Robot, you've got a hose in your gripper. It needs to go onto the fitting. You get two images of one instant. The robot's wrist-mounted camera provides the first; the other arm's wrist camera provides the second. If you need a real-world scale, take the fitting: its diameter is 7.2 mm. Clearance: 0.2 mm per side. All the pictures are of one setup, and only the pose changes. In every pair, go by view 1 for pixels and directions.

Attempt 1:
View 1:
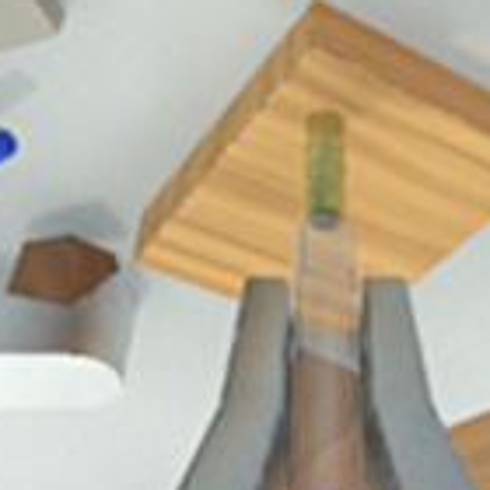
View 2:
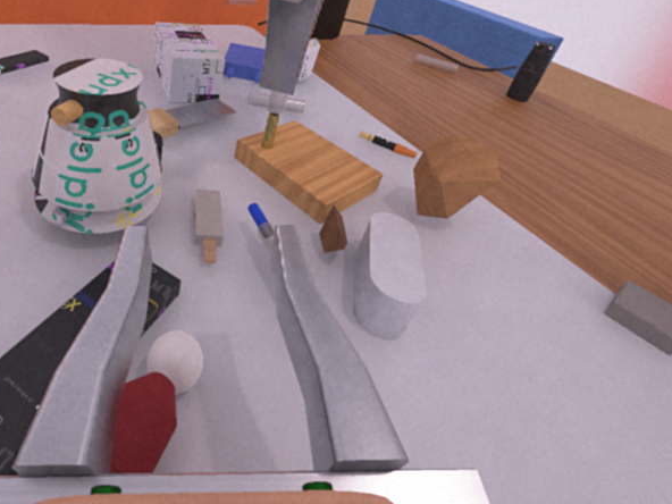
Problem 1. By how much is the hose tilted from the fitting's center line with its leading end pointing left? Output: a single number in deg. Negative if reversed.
0
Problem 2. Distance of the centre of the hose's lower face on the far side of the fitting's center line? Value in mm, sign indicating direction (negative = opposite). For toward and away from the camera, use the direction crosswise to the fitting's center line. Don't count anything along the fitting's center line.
0
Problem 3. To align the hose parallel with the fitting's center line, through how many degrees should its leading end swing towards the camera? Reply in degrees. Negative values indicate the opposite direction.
0
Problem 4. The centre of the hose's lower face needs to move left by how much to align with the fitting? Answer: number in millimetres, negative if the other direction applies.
0
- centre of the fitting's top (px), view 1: (325, 220)
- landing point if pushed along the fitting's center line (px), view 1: (325, 220)
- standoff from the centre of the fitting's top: 3 mm

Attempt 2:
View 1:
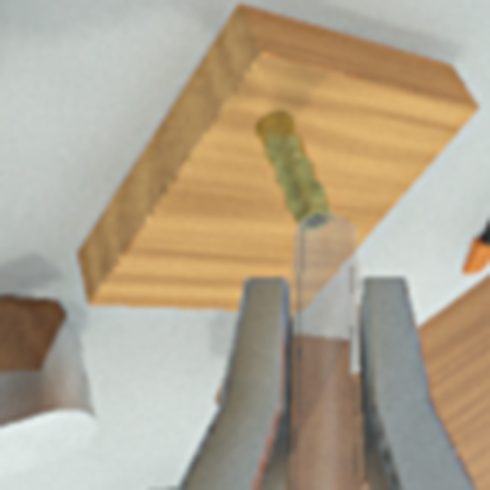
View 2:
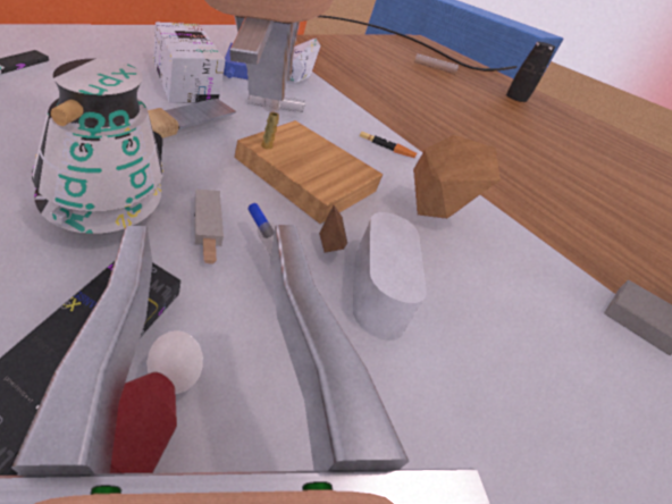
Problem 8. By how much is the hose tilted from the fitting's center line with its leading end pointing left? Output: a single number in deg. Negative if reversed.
-18
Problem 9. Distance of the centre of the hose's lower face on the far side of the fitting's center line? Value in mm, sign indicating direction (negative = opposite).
-3
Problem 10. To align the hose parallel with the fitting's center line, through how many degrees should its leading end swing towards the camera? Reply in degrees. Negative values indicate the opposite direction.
10
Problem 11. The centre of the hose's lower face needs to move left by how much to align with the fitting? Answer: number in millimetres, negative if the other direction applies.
1
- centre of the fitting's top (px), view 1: (315, 220)
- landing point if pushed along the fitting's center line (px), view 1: (315, 211)
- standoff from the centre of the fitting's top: 4 mm
